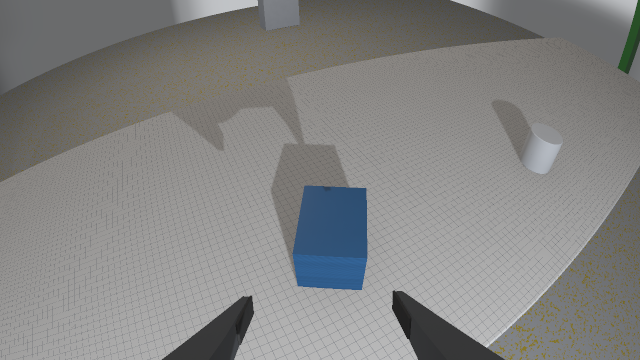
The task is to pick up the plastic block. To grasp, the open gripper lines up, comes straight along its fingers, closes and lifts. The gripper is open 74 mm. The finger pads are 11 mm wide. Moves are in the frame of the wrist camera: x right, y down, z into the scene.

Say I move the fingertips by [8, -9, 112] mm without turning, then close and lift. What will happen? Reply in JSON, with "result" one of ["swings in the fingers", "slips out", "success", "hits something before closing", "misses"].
{"result": "success"}

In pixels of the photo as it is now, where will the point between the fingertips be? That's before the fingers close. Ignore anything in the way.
[330, 245]

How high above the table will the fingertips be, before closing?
46 mm
